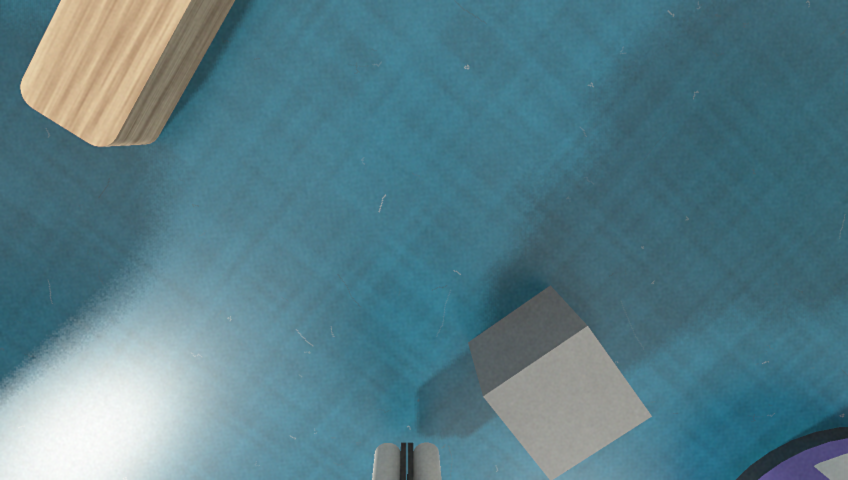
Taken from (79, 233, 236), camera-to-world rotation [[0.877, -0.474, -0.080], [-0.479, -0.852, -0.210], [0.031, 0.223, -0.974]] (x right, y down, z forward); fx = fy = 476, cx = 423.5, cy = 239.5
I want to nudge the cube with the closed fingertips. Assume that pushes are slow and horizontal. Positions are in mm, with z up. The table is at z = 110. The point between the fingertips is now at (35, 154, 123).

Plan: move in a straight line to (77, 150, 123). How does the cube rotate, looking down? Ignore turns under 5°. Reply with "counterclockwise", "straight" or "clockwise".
counterclockwise

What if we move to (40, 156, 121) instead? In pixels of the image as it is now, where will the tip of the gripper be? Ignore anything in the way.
(419, 452)
